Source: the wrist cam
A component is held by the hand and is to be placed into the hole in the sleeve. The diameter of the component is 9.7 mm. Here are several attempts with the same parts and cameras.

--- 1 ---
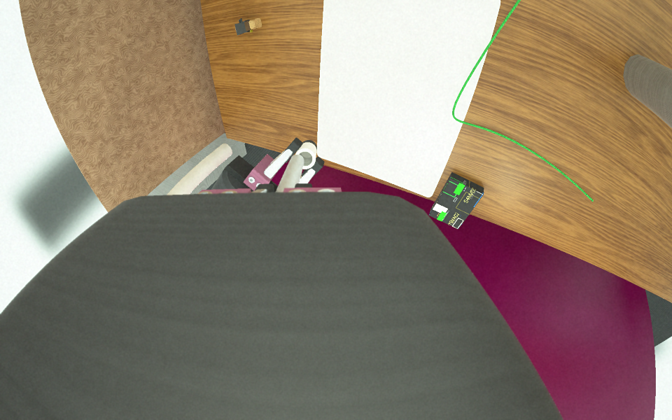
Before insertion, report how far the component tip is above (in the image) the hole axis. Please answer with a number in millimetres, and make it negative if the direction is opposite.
1.1
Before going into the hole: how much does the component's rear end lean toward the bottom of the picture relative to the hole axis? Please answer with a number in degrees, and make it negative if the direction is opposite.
2

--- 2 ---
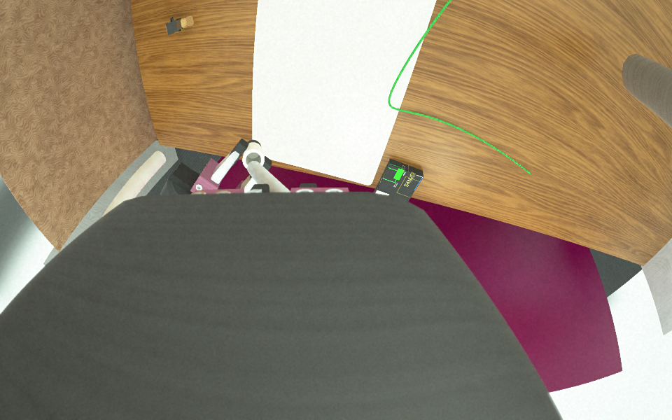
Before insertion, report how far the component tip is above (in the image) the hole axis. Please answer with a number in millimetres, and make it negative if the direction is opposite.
-3.8
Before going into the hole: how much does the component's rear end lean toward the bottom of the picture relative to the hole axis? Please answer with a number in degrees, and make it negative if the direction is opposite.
-1
